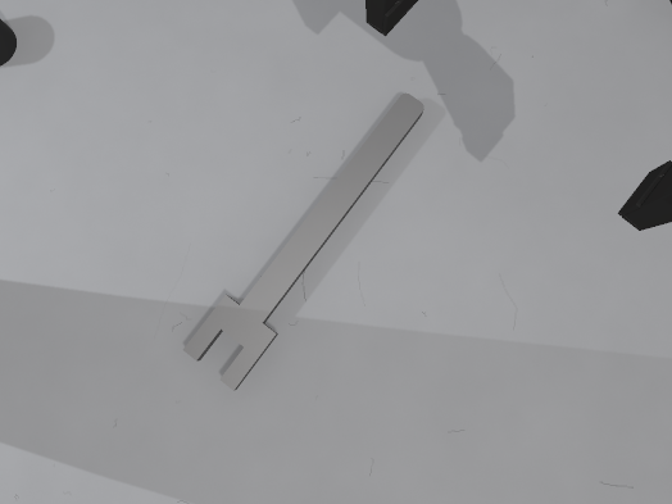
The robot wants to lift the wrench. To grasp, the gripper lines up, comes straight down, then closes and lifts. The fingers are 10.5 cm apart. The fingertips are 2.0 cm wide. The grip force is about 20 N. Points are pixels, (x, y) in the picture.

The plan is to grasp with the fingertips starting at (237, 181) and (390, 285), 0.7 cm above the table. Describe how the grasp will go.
It's held firmly, and lifts cleanly.
